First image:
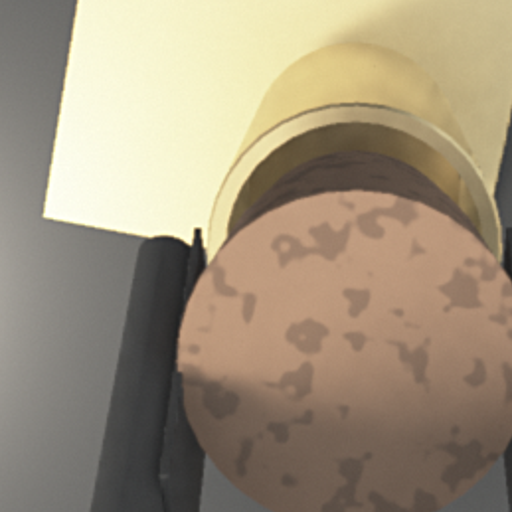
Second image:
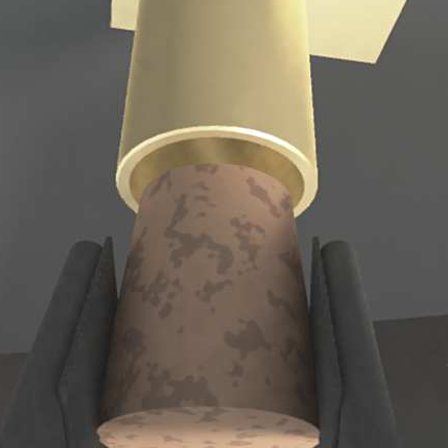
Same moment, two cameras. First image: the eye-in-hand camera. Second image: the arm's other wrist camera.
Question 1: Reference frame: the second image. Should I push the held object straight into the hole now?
Yes. It's lined up and straight, so slide it straight in.
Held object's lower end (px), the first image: (354, 260)
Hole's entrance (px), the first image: (354, 249)
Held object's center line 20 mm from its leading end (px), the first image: (354, 309)
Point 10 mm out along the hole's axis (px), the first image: (354, 271)
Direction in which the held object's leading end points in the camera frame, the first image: [-0.01, -0.17, 0.99]
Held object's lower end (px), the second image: (216, 205)
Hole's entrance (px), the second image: (217, 189)
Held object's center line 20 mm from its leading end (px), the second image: (213, 318)
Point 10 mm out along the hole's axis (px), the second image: (215, 240)
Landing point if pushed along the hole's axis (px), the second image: (217, 188)
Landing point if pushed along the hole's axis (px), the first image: (354, 252)
